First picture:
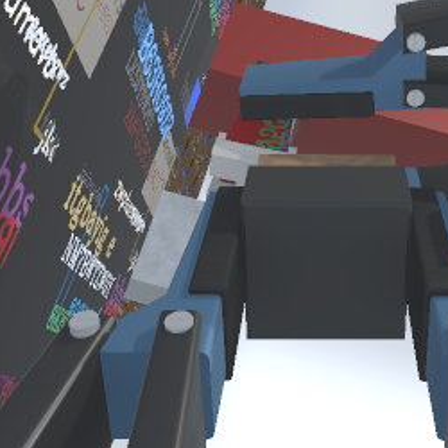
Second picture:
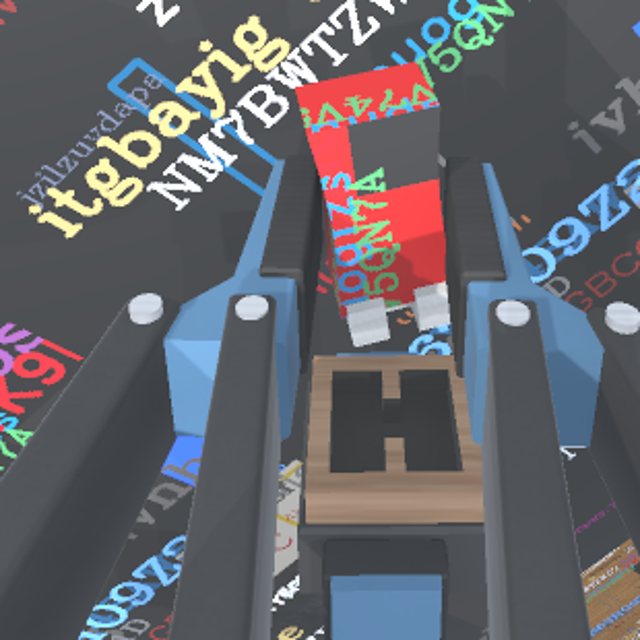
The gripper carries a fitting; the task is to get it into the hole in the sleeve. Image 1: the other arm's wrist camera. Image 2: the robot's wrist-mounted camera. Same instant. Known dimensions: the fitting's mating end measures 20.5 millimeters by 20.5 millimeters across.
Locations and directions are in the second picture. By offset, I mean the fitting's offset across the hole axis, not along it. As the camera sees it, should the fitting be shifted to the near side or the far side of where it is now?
the near side
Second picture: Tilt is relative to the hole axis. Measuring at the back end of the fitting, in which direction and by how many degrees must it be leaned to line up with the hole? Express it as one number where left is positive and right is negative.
-7°
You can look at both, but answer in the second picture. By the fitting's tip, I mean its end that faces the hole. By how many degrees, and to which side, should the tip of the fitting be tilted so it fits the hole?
7° to the left
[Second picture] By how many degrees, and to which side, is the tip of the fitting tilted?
7° to the right
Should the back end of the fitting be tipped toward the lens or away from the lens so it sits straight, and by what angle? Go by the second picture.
Away from the lens, 6°
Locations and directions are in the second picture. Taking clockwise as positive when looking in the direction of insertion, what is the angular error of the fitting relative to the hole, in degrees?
-11°
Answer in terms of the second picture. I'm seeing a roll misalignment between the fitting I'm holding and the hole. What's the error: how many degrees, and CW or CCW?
11° CCW
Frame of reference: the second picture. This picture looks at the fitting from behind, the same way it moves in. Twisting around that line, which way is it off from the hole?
Counterclockwise.
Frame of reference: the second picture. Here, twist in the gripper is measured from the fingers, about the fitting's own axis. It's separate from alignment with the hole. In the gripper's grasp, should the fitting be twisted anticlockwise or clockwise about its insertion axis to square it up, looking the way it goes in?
Clockwise
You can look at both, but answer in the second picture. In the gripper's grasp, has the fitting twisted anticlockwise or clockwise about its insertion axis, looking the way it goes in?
Anticlockwise
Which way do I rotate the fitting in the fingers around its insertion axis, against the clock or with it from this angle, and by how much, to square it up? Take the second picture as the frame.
With the clock, 13°
